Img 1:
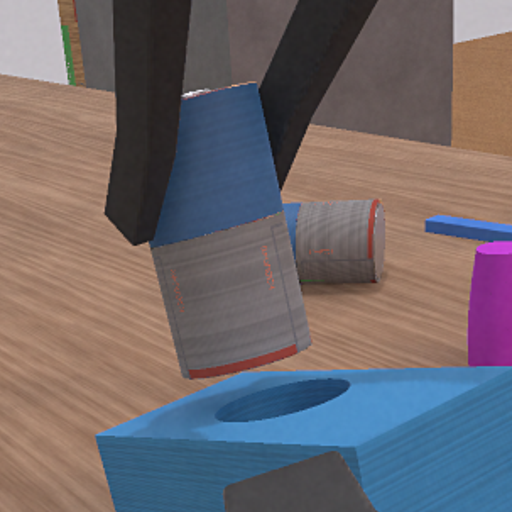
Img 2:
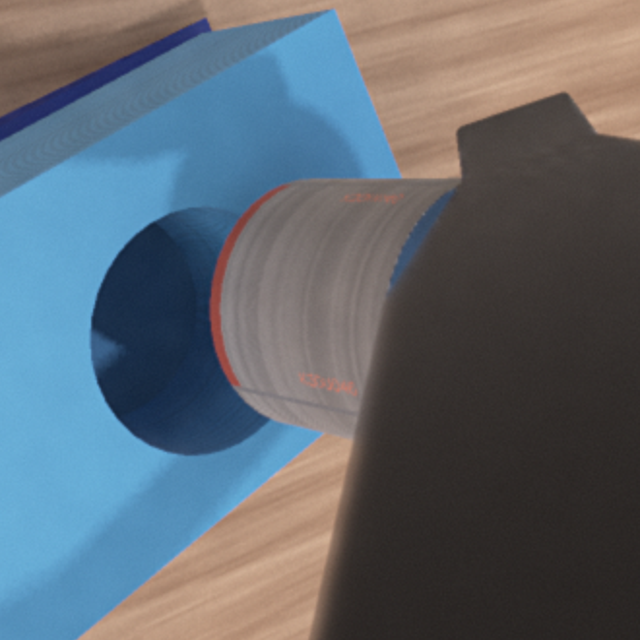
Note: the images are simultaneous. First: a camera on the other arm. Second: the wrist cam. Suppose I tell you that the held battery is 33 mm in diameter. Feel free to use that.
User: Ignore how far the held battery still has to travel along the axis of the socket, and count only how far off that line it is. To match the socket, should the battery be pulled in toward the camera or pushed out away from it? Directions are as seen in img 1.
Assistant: Pulled in
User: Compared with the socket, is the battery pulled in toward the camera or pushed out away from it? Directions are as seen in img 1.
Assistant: Pushed out
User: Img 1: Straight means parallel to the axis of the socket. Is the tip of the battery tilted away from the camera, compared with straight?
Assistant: No
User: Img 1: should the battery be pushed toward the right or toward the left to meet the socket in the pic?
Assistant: toward the right
